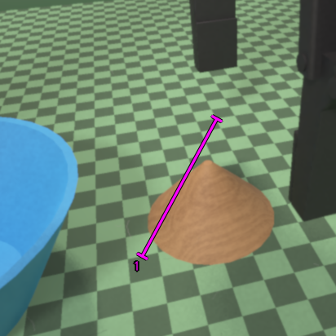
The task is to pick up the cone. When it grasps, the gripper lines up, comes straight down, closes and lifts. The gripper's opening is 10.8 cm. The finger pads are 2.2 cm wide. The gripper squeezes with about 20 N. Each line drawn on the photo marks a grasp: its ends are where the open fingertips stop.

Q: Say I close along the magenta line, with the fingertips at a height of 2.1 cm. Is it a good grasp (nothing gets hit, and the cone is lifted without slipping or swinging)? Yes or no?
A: No
